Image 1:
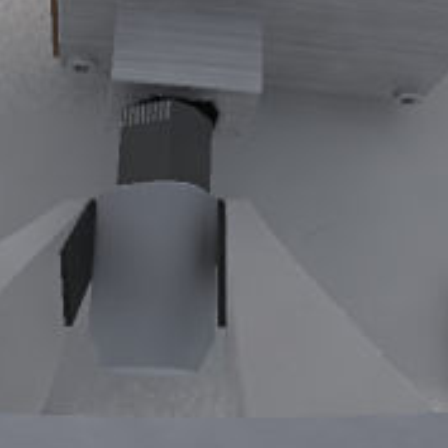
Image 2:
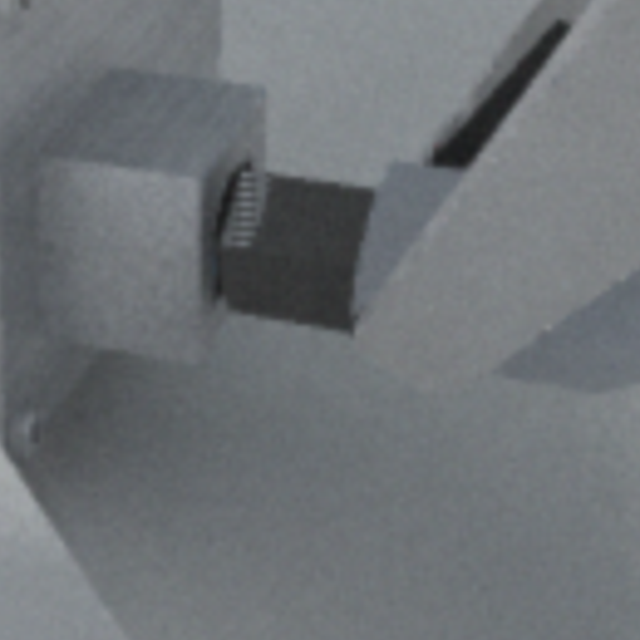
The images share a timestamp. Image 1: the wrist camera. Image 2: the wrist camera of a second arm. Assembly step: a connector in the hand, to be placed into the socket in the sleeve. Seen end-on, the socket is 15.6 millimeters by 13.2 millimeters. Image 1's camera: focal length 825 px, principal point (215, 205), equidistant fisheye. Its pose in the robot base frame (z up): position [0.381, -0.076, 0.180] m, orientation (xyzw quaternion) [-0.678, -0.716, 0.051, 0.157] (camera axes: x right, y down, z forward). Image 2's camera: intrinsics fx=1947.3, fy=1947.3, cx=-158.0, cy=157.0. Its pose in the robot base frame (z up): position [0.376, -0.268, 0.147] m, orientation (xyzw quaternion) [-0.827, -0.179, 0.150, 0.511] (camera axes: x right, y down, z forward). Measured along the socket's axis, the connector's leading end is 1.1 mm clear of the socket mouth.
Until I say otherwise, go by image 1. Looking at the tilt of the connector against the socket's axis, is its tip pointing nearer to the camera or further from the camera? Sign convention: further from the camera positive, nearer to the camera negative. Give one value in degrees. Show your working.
Tip at (162, 115)
30 mm back along its center line: (154, 268)
If it were straight, that would be at (154, 268)
The difference has a component of 0.0 px further from the camera
At about 1.2 px/mm, that's 0.0 / 1.2 = 0.0 mm
Its tail end leans asin(0.0 / 30) = 0° that way
=> 0
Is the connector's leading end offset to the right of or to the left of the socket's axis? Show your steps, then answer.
Tip at (162, 115), socket at (179, 112)
Gap along the axis ≈ 1.1 mm
Pushed straight in, it lands at (163, 109)
Its miss has a component of 16.1 px to the left
Scale that way ≈ 5.18 px/mm
Offset = 16.1 / 5.18 = 3.1 mm
=> Left
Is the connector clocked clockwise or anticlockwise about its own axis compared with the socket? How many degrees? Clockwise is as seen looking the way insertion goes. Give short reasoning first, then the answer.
Across its tip, its midline runs from (129, 120) to (198, 109)
Matched to the socket, that would run from (123, 111) to (201, 118)
So it's rolled about 34° anticlockwise
=> 34° anticlockwise
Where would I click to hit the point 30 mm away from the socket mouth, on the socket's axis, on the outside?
(172, 264)
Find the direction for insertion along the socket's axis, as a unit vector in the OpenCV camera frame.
[0.03, -0.96, 0.29]
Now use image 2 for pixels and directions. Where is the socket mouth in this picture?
(234, 223)
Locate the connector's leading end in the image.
(236, 232)
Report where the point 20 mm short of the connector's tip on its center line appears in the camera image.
(404, 260)
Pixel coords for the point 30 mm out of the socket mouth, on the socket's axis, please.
(488, 264)
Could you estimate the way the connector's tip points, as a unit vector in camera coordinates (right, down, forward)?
[-0.89, -0.14, 0.43]
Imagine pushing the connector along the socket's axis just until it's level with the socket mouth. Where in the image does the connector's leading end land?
(227, 231)
